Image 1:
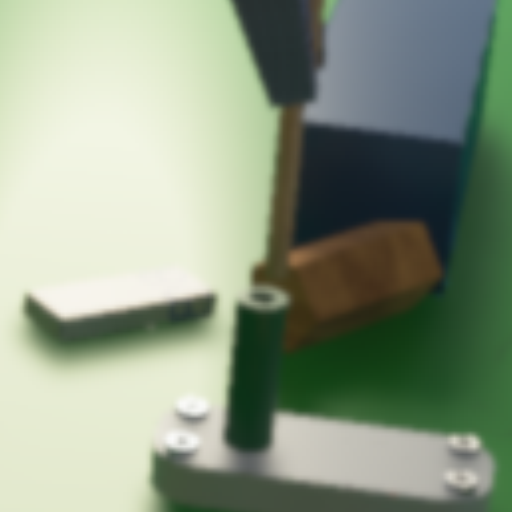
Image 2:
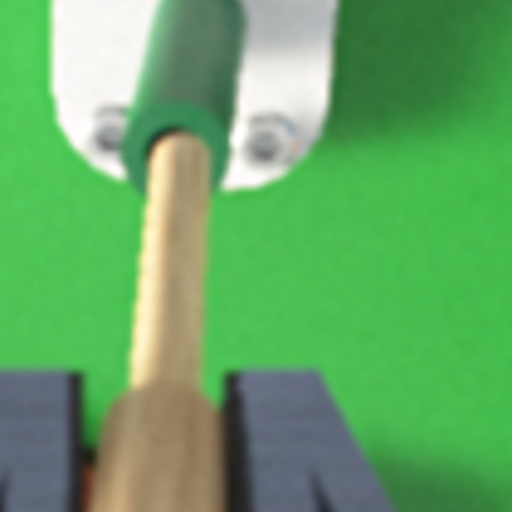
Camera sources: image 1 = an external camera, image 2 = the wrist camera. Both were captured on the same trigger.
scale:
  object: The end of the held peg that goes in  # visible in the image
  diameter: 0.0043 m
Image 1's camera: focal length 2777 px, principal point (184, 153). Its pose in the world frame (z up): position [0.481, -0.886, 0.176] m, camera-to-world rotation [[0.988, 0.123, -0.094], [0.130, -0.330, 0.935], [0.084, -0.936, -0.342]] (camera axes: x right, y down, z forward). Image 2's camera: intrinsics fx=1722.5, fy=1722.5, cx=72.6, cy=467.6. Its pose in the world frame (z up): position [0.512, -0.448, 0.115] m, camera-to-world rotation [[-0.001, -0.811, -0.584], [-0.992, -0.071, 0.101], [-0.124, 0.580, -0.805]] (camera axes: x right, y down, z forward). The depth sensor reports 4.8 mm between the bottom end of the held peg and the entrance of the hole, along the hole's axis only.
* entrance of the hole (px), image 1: (262, 297)
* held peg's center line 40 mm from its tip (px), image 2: (161, 461)
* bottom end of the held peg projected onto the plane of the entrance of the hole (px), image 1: (272, 300)
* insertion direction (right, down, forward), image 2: [0.12, -0.58, 0.81]
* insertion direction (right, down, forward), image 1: [-0.08, 0.94, 0.34]
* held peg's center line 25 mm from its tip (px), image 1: (288, 141)
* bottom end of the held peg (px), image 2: (182, 160)
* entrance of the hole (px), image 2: (175, 155)
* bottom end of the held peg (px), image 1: (275, 274)
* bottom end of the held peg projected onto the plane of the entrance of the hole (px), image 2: (187, 133)
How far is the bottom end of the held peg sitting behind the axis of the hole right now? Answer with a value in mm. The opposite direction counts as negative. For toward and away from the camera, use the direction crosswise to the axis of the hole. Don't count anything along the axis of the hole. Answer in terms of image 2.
-2
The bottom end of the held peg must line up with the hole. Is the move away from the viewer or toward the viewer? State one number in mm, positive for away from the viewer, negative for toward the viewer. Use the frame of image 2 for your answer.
2
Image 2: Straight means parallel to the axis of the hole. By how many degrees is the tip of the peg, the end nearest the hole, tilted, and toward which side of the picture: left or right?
2.4° to the left
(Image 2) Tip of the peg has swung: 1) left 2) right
1
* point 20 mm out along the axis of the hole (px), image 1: (273, 190)
